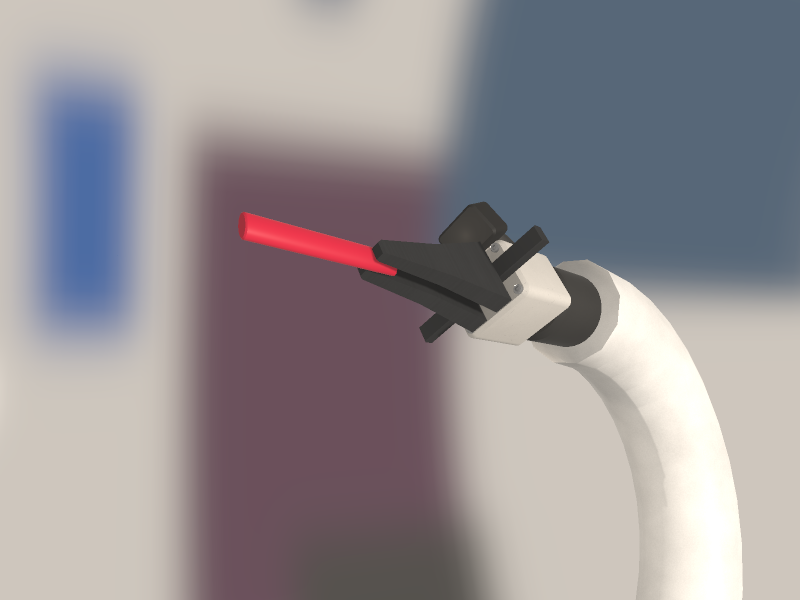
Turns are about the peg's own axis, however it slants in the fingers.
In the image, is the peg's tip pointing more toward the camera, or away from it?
toward

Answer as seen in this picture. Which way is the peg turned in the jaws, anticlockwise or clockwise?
clockwise
